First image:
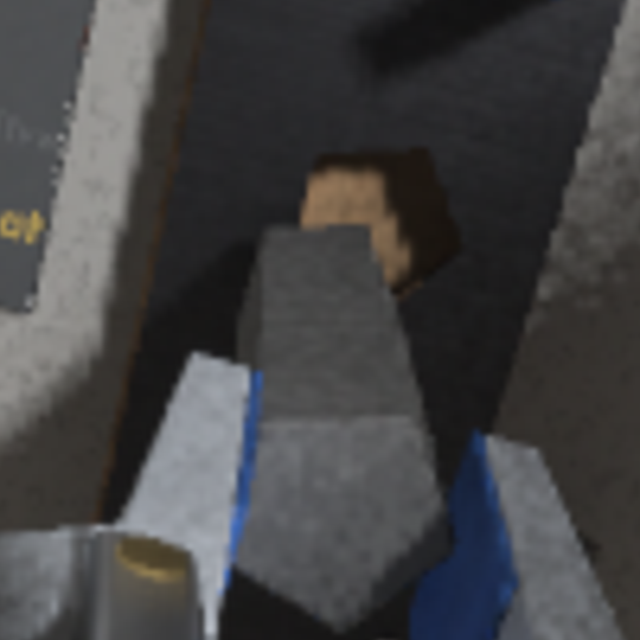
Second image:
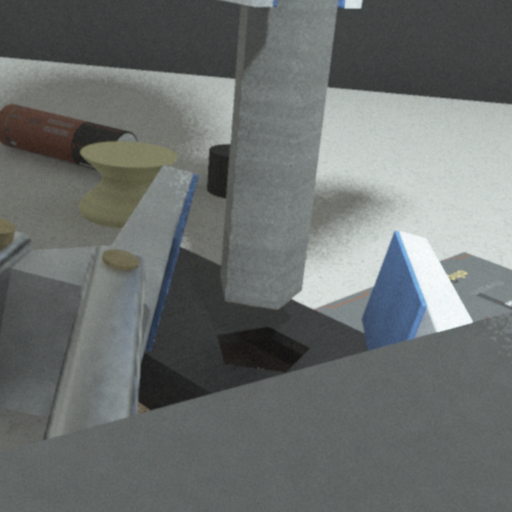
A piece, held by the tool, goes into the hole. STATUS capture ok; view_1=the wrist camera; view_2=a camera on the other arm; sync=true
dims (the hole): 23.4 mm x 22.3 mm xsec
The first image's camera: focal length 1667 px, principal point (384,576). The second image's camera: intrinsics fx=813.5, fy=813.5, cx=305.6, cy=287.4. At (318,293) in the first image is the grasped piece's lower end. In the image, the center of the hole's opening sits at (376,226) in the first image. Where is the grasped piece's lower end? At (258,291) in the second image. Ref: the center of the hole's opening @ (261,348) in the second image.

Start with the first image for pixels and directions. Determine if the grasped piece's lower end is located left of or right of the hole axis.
left
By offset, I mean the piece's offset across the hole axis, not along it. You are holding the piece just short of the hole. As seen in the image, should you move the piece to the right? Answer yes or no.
Yes
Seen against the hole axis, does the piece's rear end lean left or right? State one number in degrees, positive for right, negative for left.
1
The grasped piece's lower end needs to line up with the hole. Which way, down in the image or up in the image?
up
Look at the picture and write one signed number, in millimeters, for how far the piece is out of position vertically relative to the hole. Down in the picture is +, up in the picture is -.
+6.3 mm
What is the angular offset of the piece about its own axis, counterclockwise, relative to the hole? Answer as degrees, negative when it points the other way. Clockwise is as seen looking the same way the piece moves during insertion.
-2
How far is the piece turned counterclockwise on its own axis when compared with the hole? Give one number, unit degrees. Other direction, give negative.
-2
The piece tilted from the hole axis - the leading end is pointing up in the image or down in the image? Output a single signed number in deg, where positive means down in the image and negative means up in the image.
1
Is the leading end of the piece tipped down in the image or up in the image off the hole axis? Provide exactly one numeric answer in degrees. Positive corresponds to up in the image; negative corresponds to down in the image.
-1
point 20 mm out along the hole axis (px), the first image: (381,263)
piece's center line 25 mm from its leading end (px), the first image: (322,346)
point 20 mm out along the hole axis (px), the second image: (268,273)
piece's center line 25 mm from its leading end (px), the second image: (267,197)
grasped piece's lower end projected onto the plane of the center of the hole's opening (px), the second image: (254,329)
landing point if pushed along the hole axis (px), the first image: (318,273)
